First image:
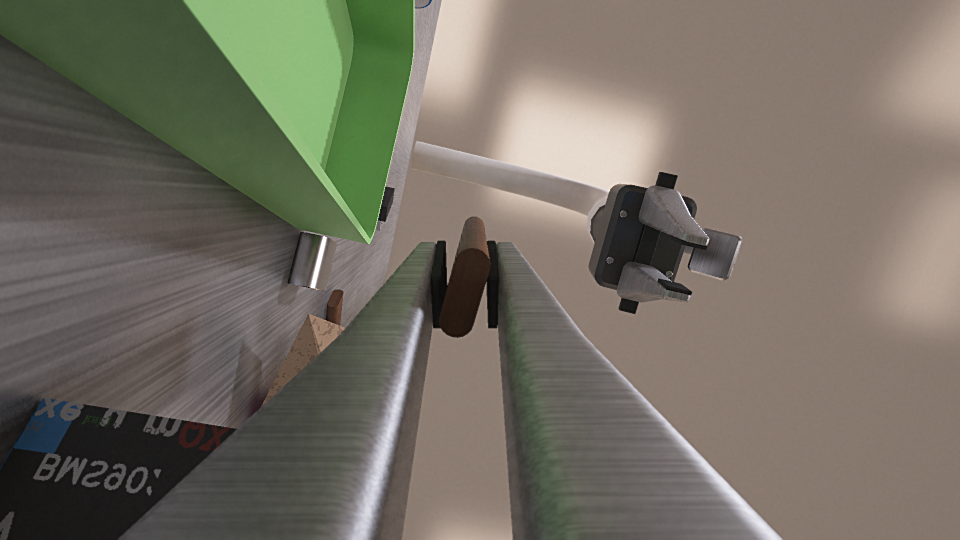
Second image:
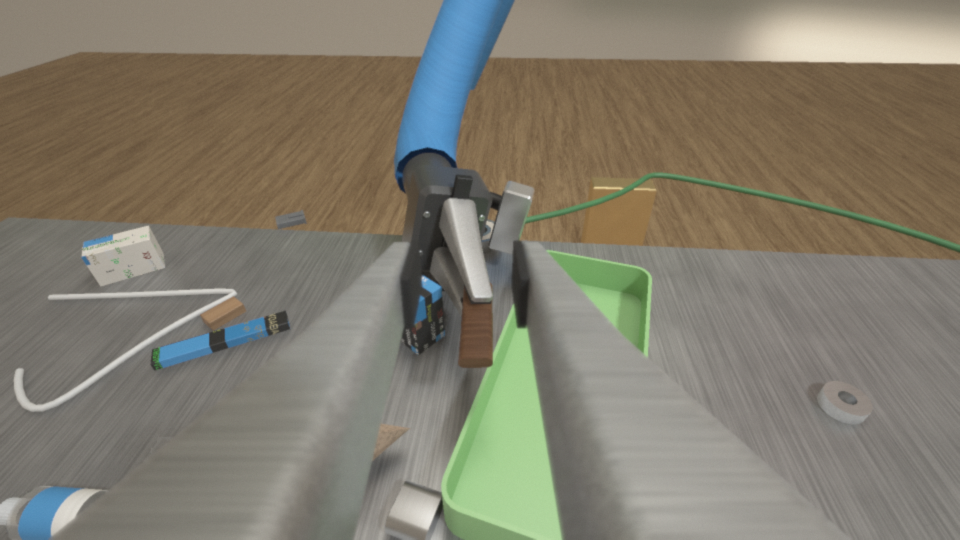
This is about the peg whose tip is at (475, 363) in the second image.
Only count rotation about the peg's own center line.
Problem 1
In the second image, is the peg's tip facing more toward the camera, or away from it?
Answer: Toward
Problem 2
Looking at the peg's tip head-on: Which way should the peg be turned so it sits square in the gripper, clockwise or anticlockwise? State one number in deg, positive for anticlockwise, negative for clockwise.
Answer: -16
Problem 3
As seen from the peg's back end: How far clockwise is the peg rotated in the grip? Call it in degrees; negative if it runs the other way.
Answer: 16
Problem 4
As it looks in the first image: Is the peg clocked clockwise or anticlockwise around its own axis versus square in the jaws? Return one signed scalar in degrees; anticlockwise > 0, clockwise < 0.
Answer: -16
